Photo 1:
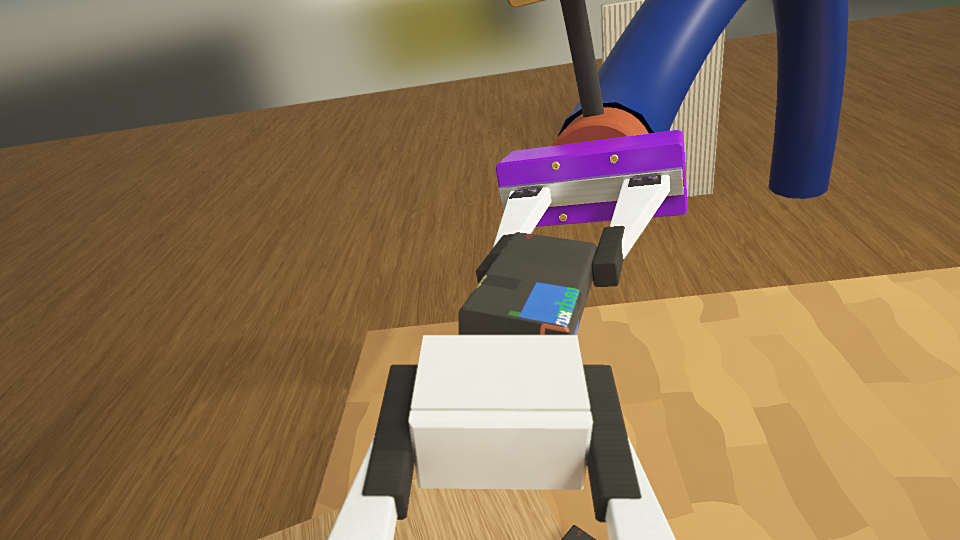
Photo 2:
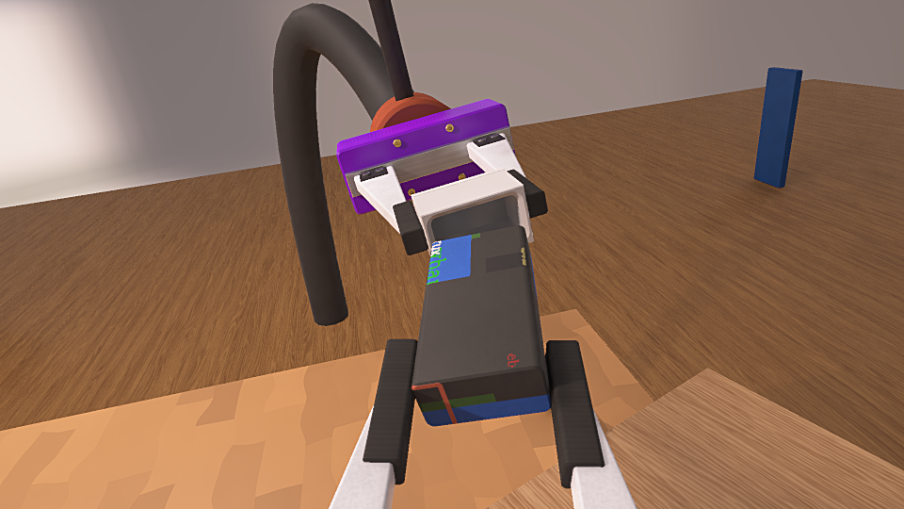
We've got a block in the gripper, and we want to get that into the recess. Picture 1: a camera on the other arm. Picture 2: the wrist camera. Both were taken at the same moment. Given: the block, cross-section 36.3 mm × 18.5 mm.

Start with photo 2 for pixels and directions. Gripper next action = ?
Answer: Swing the block's tail end 13 degrees right and 13 degrees toward the top of the picture, pivoting on its tip. Move the block 3 mm right and 4 mm toward the top of the picture. Then slide it straight in.

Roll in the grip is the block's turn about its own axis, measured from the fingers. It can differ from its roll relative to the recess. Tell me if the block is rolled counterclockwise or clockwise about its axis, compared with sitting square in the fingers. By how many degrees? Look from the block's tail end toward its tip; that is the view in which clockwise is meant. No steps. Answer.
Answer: counterclockwise, 13 degrees
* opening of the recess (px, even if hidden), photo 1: (500, 367)
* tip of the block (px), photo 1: (511, 341)
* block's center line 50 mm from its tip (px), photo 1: (543, 277)
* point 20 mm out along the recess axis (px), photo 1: (499, 324)
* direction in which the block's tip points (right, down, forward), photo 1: [-0.30, 0.40, -0.86]
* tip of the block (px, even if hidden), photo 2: (481, 252)
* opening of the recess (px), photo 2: (479, 229)
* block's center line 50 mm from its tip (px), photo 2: (481, 344)
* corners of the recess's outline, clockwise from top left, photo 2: (430, 221), (517, 194), (526, 237), (442, 263)
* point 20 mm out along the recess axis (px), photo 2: (491, 246)
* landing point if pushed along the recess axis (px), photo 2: (472, 239)
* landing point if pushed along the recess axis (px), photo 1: (512, 375)
